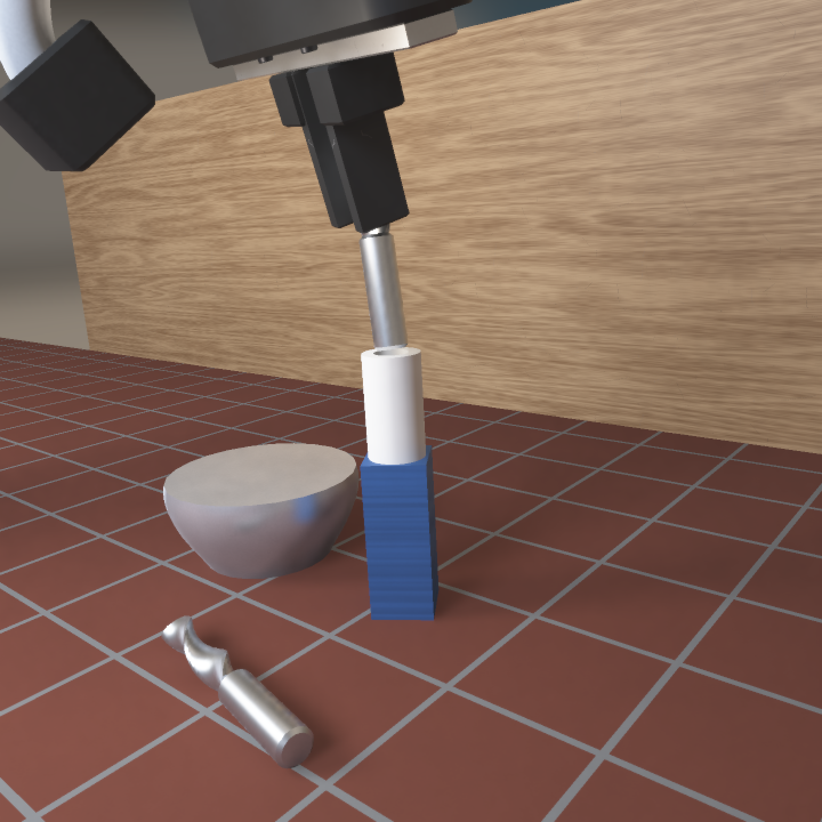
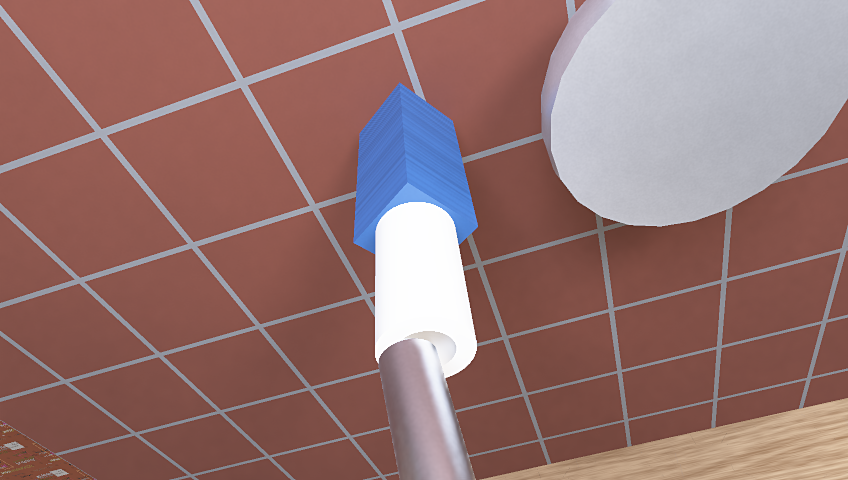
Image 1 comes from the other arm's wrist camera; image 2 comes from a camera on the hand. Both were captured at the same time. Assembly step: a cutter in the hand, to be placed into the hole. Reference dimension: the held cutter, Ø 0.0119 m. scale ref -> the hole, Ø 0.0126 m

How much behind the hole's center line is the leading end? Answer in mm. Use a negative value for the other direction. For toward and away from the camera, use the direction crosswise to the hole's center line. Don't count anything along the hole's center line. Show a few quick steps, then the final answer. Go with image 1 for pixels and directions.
Image 1: leading end at [391, 348], hole at [391, 352]
Image 2: leading end at [406, 354], hole at [426, 351]
Let g be the gap along the axis, d the offset away from image 1's camera, and s the offset to the right in image 1
s ≈ 0.4 mm
In image 1 it looks 1.2 mm out along the axis: 0.98 g + 0.18 d = 1.2
In image 2 it looks -3.9 mm across the axis (right is positive): 0.83 d - 0.55 s = -3.9
Solving: g = 2.0 mm, d = -4.4 mm
Answer: -4.4

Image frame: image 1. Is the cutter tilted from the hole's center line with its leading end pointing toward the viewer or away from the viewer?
toward
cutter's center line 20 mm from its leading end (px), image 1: [383, 290]
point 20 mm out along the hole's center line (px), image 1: [387, 295]
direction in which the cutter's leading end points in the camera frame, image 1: [0.14, 0.98, 0.13]
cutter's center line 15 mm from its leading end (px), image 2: [422, 420]
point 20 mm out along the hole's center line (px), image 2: [434, 442]
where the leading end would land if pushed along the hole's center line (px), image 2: [406, 346]
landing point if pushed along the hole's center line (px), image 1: [392, 354]

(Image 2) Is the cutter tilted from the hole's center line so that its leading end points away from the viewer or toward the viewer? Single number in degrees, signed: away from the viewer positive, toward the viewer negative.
0
